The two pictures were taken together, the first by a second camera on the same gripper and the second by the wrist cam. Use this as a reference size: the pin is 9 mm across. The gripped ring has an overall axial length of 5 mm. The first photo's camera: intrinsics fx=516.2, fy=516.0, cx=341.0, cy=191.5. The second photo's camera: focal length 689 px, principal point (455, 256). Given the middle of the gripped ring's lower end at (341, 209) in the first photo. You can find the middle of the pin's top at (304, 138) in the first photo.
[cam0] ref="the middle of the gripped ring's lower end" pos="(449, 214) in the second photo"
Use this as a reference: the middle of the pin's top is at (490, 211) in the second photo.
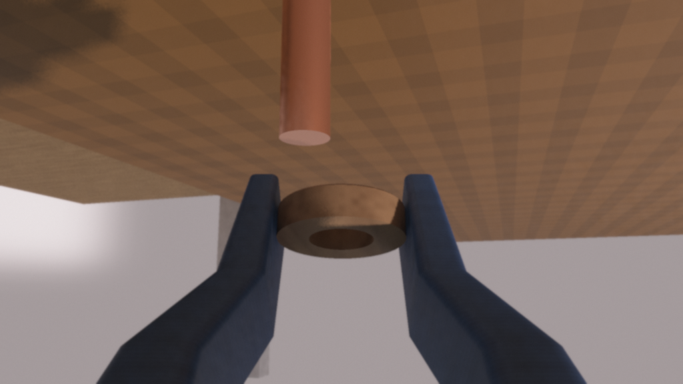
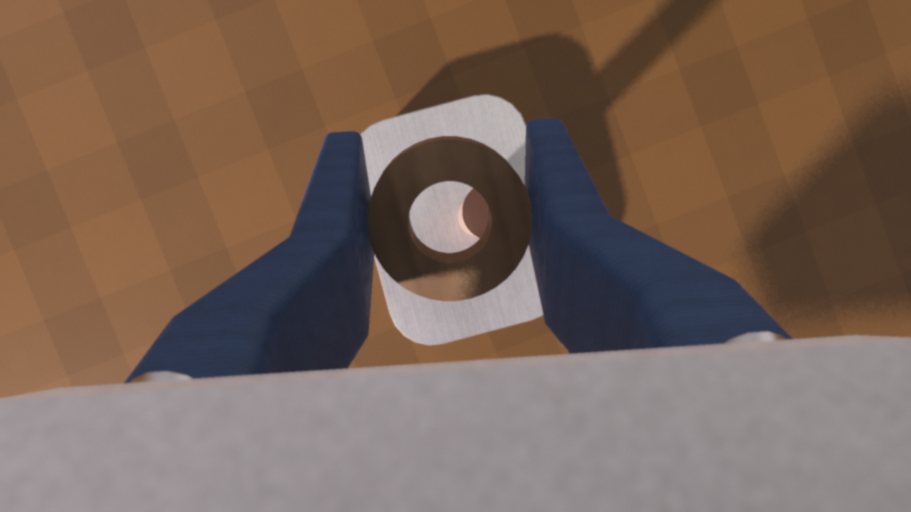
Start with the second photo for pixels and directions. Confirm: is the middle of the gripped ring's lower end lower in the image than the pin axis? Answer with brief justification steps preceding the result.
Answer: Leading end at (449, 214), pin at (490, 211)
Gap along the axis ≈ 12.7 mm
Pushed straight on, it lands at (449, 216)
Its miss has a component of 4.6 px toward the bottom of the picture
Scale that way ≈ 6.46 px/mm
Offset = 4.6 / 6.46 = 0.7 mm
Answer: Yes

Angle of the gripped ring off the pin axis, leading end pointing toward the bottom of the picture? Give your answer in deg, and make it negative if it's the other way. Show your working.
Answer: Leading end at (449, 214)
10 mm back along its center line: (450, 230)
If it were straight, that would be at (449, 213)
The difference has a component of 17.6 px toward the bottom of the picture
At about 8.19 px/mm, that's 17.6 / 8.19 = 2.1 mm
Its rear end leans asin(2.1 / 10) = 12° that way, so its leading end points toward the top of the picture
Answer: -12
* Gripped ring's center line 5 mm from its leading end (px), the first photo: (341, 237)
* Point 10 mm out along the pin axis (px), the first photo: (303, 194)
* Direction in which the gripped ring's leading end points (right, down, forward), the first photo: [0.01, -0.91, 0.41]
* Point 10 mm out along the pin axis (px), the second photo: (495, 209)
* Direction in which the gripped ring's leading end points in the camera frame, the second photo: [-0.03, -0.26, 0.97]
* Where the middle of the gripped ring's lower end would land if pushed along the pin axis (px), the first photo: (341, 137)

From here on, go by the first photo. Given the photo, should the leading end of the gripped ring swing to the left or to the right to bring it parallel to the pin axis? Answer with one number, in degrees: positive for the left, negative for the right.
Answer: 1

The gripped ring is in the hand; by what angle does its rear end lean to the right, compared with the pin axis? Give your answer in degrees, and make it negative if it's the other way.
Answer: -1
